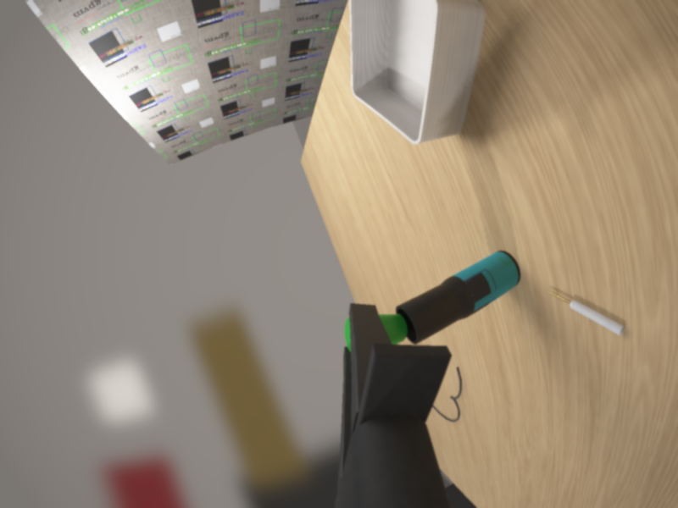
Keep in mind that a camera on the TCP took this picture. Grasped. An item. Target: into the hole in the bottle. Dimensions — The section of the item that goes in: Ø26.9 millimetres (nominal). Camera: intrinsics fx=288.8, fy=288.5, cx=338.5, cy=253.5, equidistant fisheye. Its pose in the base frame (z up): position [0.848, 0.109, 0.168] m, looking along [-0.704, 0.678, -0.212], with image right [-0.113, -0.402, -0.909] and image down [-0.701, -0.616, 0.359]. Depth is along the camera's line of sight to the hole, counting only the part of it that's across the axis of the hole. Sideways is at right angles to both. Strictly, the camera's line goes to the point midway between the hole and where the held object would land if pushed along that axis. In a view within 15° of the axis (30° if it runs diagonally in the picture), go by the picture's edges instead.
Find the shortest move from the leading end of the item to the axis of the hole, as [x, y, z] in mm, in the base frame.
[3.1, -2.2, 0.0]
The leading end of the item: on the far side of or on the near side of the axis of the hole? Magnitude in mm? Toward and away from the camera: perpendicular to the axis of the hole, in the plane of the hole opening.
Unclear from this view: probably between 2 mm to the near side and 8 mm to the far side. A closer look or another angle would help.
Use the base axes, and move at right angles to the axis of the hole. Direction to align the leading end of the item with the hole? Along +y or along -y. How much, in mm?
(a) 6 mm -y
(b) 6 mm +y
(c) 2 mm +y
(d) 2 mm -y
d
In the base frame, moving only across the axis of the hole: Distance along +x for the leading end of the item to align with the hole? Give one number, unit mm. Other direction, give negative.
3
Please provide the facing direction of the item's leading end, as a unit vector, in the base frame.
[-0.37, -0.08, -0.93]
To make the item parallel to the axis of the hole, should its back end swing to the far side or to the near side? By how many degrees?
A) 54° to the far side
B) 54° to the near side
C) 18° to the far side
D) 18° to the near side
C
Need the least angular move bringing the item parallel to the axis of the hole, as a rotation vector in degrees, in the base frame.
[4, -22, 0]
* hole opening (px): (406, 325)
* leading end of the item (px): (398, 328)
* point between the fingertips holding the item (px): (358, 331)
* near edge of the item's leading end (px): (406, 325)
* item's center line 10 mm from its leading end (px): (387, 330)
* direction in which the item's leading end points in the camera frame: [0.91, -0.03, 0.40]
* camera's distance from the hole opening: 21.9 cm
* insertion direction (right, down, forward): [0.91, -0.36, 0.21]
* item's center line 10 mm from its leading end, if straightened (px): (386, 333)
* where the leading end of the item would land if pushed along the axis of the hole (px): (404, 325)
